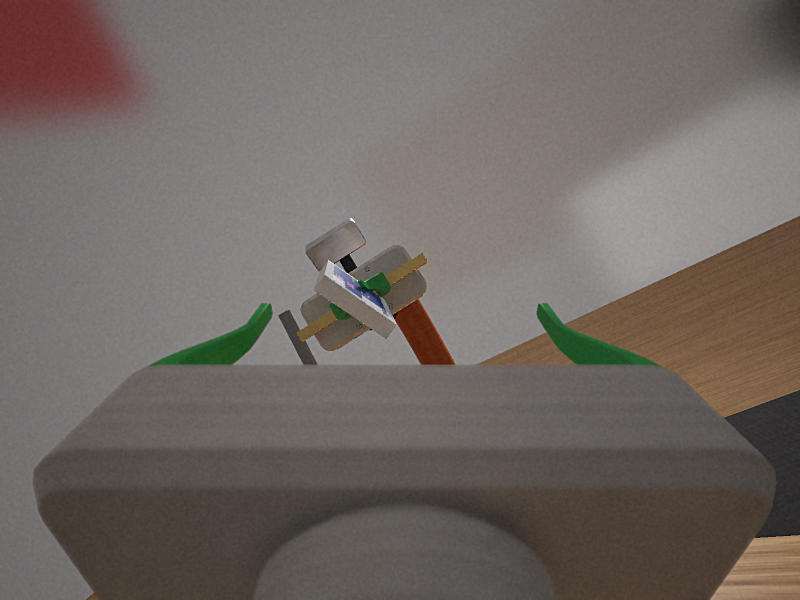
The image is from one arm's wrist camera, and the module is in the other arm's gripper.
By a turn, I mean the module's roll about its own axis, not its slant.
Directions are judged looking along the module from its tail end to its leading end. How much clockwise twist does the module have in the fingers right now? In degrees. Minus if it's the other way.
21.3

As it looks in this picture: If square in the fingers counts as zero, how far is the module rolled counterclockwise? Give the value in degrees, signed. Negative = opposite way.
21.3
